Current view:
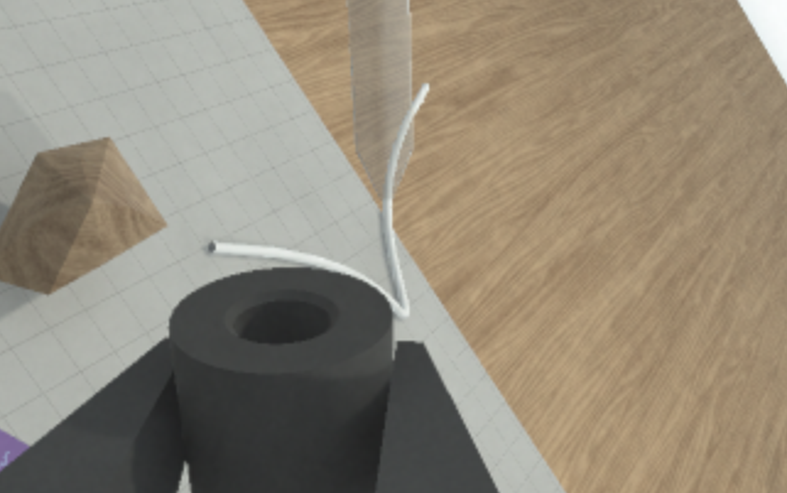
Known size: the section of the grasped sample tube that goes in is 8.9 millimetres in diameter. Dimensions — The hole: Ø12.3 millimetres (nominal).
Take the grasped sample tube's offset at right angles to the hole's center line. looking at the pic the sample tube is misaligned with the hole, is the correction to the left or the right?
to the left
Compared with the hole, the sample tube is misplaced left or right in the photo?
Right
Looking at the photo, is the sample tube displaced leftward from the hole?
No
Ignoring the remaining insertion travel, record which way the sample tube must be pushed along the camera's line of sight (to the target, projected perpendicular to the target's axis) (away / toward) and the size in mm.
Toward, 37.4 mm
